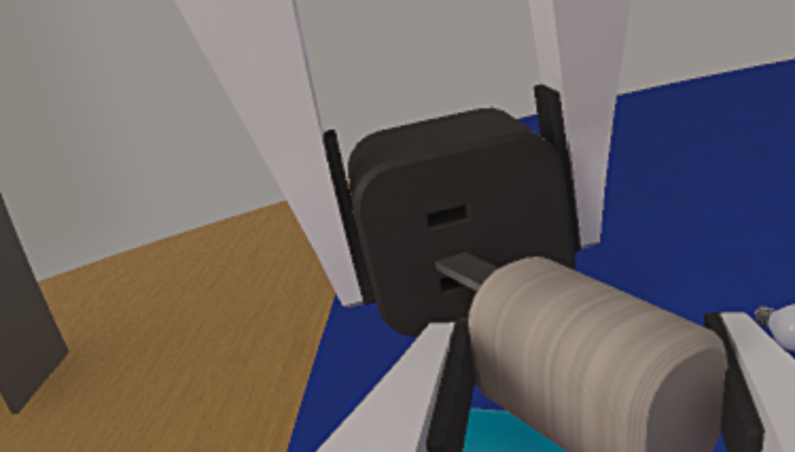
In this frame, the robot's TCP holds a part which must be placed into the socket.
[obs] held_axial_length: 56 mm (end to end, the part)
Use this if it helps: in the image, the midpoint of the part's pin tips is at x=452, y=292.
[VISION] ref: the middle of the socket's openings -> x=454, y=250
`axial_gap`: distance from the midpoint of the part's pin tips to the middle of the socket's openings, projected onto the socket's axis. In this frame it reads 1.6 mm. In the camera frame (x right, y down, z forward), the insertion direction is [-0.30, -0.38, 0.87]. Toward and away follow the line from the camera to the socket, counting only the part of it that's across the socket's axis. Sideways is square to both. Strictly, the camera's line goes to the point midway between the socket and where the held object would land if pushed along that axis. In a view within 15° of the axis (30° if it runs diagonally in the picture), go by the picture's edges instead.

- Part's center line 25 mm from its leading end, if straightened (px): x=480, y=353
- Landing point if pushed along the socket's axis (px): x=451, y=289
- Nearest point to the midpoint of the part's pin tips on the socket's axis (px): x=456, y=252
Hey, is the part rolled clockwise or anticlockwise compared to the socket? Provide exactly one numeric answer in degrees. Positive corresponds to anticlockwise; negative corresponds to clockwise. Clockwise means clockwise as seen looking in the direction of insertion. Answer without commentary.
-6.1
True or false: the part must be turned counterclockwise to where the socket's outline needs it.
True
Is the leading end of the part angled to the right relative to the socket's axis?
No
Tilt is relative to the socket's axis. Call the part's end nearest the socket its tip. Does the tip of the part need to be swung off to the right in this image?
Yes.
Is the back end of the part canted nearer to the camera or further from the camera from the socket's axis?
Further
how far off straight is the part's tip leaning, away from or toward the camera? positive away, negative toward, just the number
-9.8°
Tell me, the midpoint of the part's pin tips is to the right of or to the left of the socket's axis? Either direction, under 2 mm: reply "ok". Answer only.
Left
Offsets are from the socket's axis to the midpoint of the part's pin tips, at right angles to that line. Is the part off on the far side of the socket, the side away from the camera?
Yes
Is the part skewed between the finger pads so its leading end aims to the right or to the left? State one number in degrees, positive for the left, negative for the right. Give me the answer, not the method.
40.8
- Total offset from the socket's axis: 7.6 mm
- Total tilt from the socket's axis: 23.9°
